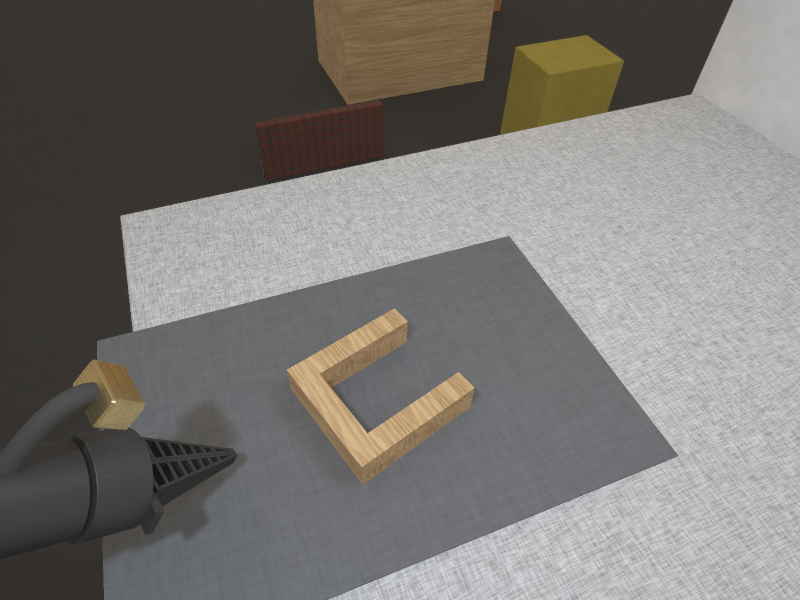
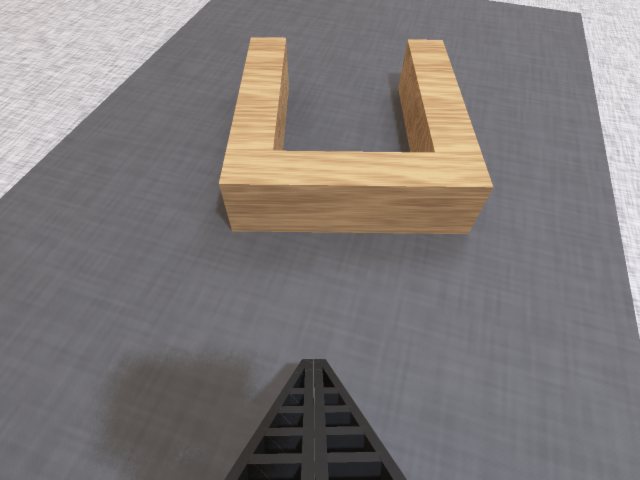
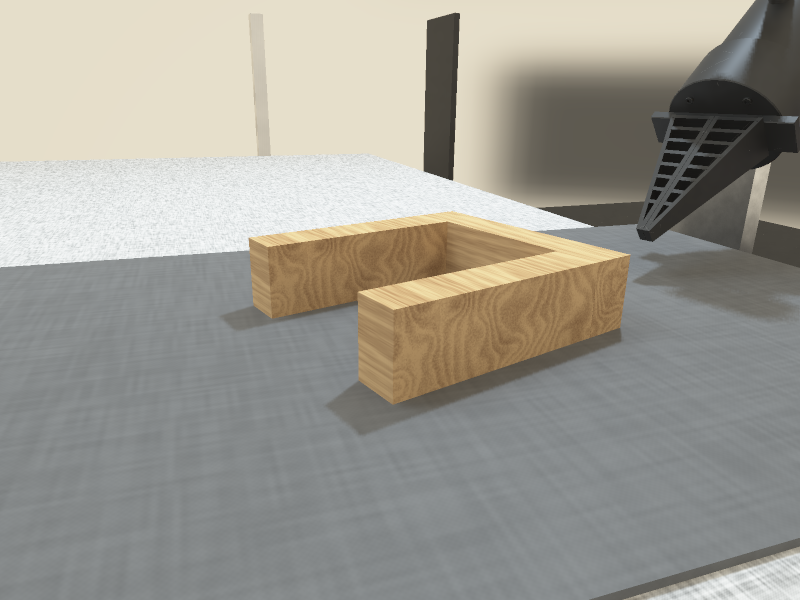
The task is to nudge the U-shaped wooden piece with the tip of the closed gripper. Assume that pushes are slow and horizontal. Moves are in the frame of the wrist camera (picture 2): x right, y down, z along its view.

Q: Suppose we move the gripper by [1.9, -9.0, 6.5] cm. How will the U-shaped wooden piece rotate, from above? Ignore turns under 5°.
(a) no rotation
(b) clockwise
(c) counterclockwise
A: a
